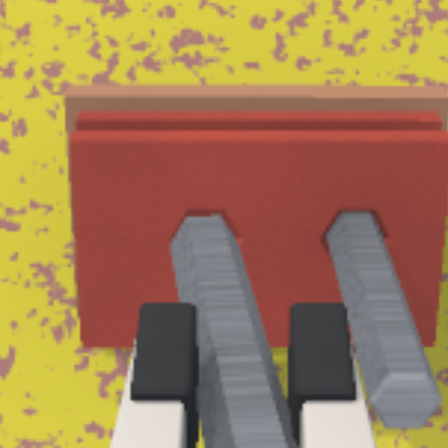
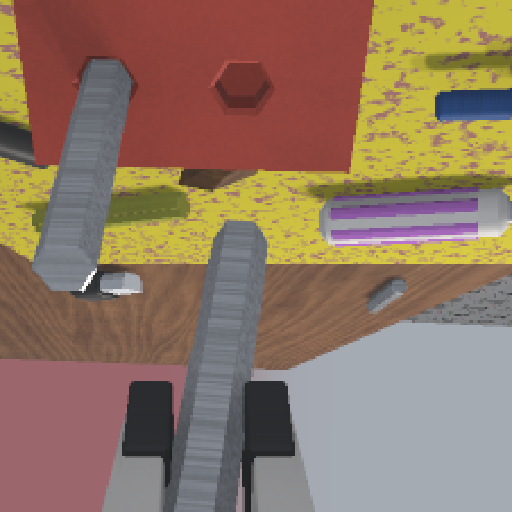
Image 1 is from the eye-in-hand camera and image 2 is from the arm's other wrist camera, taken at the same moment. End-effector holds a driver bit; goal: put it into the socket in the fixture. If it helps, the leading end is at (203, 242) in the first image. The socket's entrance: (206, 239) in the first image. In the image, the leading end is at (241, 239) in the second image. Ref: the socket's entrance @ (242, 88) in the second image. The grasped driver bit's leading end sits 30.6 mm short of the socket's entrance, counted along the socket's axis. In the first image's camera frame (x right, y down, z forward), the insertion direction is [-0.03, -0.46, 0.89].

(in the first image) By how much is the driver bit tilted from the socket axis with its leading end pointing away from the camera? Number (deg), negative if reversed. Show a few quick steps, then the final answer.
If it were straight, the driver bit would be seen about 22° from end-on
It's seen about 22° from end-on
Its tail end leans 22 - 22 = 0°
So: 0

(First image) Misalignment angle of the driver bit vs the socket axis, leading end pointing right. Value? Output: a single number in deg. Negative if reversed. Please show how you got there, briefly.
Leading end at (203, 242)
50 mm back along its center line: (246, 421)
If it were straight, that would be at (204, 422)
The difference has a component of 41.2 px right
At about 9.61 px/mm, that's 41.2 / 9.61 = 4.3 mm
Its tail end leans asin(4.3 / 50) = 5° that way, so its leading end points left
So: -5

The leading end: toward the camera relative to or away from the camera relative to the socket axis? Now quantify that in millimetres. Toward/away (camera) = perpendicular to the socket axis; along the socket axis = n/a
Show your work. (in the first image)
The first image: leading end at (203, 242), socket at (206, 239)
The second image: leading end at (241, 239), socket at (242, 88)
Let g be the gap along the axis, d the offset away from the first image's camera, and s the offset to the right in the first image
s ≈ -0.4 mm
In the first image it looks 0.4 mm out along the axis: 0.37 g + 0.93 d = 0.4
In the second image it looks 24.4 mm out along the axis: 0.45 g - 0.89 d - 0.02 s = 24.4
Solving: g = 30.8 mm, d = -11.8 mm
So: 11.8 mm toward

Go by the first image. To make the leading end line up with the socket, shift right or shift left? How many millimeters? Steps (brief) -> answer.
Leading end at (203, 242), socket at (206, 239)
Gap along the axis ≈ 30.6 mm
Pushed straight in, it lands at (203, 172)
Its miss has a component of 2.5 px left
Scale that way ≈ 6.01 px/mm
Offset = 2.5 / 6.01 = 0.4 mm
So: 0.4 mm right

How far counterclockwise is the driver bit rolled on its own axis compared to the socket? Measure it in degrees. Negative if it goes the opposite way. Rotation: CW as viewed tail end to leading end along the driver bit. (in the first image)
1
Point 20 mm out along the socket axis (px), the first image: (206, 288)
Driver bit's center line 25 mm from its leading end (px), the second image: (225, 335)
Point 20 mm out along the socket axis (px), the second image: (241, 145)
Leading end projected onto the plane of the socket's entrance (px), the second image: (242, 145)
